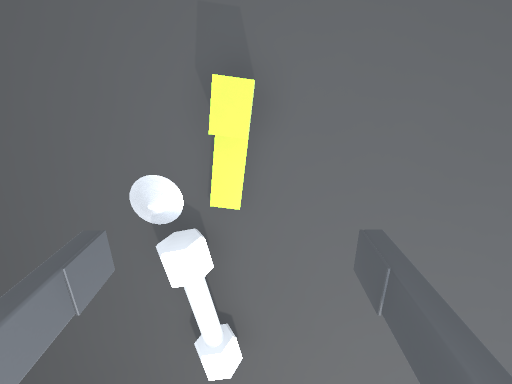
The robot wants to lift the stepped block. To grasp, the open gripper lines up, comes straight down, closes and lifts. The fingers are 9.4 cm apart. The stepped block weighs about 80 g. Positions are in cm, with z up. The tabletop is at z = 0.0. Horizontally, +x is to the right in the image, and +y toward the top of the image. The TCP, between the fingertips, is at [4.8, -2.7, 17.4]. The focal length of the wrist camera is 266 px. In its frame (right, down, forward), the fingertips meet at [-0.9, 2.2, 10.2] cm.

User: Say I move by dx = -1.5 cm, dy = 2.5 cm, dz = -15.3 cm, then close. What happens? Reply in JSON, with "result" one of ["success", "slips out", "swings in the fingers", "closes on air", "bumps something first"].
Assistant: {"result": "success"}

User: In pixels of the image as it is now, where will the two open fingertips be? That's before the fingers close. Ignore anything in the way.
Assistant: [177, 128] and [283, 128]

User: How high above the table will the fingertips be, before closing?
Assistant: 2.1 cm

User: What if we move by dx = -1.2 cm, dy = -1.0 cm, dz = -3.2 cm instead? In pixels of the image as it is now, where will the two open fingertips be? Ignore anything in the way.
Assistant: [124, 231] and [308, 230]

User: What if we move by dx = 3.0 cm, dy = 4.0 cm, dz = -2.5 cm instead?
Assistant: [192, 134] and [421, 132]
